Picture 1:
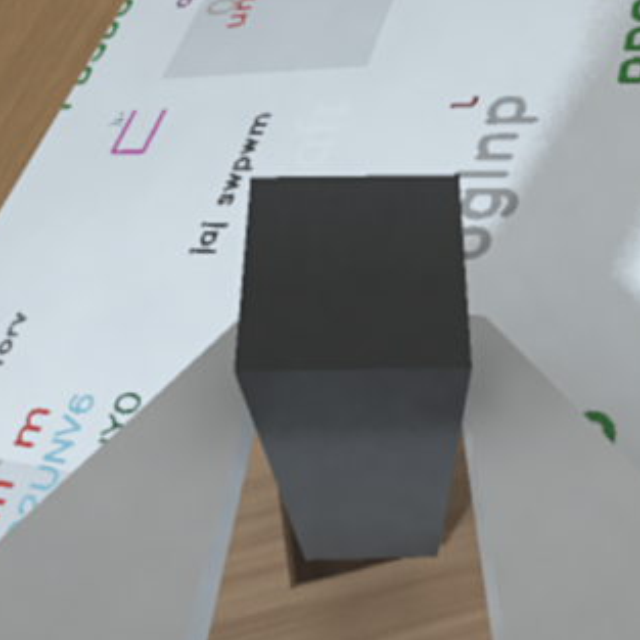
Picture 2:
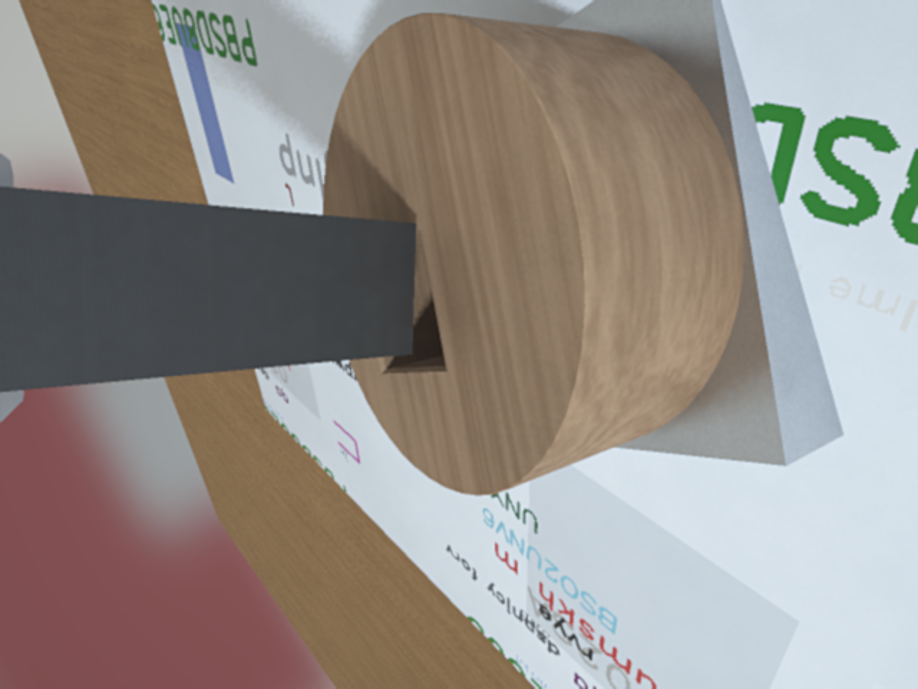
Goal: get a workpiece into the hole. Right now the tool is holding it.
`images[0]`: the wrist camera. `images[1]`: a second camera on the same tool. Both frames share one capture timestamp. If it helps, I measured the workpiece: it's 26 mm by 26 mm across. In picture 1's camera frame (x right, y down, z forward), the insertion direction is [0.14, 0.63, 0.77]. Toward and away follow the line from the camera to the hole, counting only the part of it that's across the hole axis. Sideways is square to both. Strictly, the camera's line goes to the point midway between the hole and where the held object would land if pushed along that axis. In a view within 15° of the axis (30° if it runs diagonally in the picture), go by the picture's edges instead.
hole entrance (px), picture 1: (350, 499)
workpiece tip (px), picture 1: (371, 492)
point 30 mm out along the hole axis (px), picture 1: (321, 433)
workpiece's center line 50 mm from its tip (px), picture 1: (364, 402)
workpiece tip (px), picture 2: (376, 285)
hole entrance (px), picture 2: (398, 305)
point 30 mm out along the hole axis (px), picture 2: (265, 329)
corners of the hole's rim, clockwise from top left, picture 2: (359, 254), (417, 229), (443, 366), (382, 369)
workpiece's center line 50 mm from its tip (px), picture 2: (118, 285)
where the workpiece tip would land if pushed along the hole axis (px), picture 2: (399, 282)
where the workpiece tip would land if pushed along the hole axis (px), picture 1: (376, 503)

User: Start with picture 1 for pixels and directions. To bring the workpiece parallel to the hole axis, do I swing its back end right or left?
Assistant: left

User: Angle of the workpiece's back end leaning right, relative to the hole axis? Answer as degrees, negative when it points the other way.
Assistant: +5

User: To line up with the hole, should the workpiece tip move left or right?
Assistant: left

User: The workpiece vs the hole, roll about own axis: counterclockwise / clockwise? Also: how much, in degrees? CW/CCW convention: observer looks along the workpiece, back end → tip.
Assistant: clockwise, 12°

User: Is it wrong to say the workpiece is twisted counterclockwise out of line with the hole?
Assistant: Yes

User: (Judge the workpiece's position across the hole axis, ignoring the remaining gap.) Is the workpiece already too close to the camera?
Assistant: Yes

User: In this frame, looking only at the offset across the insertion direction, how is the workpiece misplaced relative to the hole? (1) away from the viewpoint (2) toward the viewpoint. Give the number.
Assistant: 2

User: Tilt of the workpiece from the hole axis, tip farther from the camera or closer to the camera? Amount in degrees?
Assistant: farther, 11°

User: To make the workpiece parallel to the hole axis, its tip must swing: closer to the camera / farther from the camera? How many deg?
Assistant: closer, 11°

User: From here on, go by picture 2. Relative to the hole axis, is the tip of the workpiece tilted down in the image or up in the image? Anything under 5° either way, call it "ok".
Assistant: down

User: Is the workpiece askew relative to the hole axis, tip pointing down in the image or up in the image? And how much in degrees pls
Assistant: down, 7°
